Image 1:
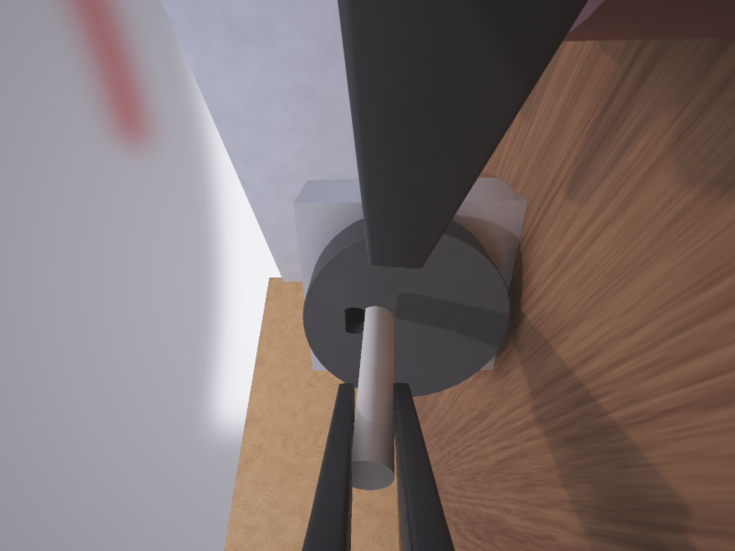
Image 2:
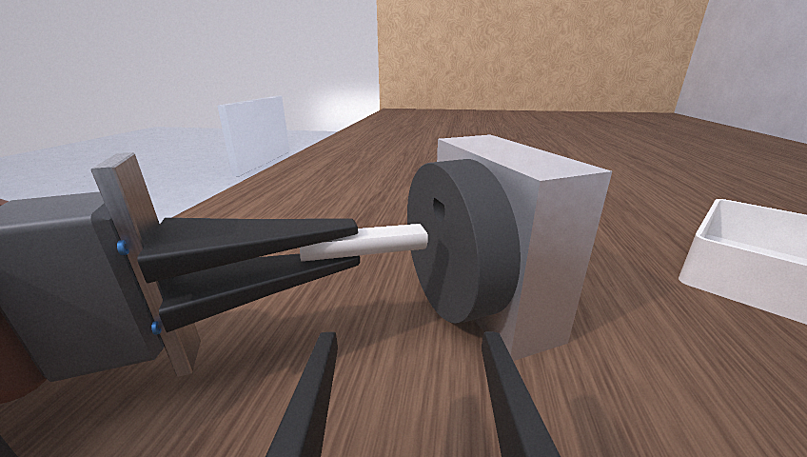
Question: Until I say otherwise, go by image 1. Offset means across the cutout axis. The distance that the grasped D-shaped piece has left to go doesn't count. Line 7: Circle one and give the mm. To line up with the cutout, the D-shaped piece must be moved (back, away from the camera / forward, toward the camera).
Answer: Back, away from the camera, 9.2 mm
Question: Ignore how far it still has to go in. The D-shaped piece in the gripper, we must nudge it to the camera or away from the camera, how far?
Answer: Away from the camera, 9.2 mm.
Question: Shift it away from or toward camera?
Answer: Away
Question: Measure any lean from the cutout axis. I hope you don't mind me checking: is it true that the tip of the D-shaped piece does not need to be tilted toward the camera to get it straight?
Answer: Yes
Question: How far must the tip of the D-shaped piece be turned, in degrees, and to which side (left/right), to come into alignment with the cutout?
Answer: 2 degrees, left
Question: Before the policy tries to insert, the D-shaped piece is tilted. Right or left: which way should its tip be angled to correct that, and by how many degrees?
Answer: Left, 2 degrees
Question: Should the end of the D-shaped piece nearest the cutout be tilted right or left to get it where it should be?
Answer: left
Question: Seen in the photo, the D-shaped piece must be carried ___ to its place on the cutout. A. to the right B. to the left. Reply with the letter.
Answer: B
